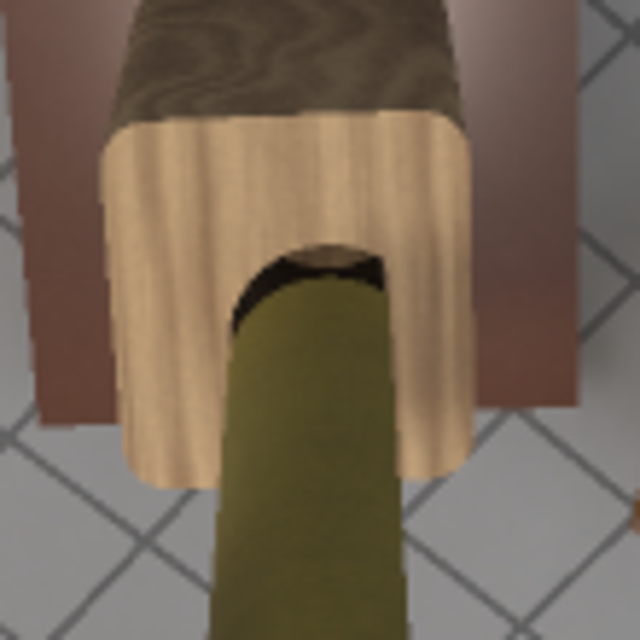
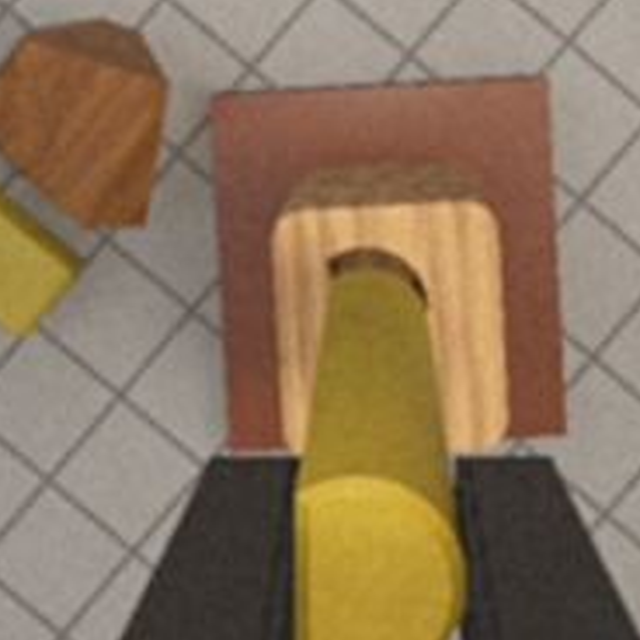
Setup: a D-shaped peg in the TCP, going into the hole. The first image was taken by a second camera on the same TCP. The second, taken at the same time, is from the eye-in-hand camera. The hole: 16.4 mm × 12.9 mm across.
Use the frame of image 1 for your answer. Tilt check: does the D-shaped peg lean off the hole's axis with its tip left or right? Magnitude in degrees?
0°
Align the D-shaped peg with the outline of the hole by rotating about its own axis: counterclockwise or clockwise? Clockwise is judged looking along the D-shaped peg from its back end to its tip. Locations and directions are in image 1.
counterclockwise
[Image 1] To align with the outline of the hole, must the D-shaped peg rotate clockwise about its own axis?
no
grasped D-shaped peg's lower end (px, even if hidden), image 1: x=329, y=366
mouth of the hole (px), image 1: x=329, y=337
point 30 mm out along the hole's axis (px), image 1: x=330, y=501
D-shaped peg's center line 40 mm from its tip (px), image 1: x=330, y=609
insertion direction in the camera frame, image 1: [-0.02, -0.50, 0.86]
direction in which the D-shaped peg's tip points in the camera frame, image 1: [-0.02, -0.50, 0.86]
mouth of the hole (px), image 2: x=366, y=308
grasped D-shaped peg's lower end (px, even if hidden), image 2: x=366, y=329
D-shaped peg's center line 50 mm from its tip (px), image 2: x=361, y=468
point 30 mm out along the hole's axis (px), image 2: x=363, y=373
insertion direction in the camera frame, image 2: [0.01, -0.02, 1.00]
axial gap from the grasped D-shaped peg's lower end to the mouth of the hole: 7.7 mm
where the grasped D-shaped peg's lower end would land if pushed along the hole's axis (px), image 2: x=367, y=315
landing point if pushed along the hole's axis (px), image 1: x=328, y=328
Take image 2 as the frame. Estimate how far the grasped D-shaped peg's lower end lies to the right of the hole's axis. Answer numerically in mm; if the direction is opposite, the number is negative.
+0.1
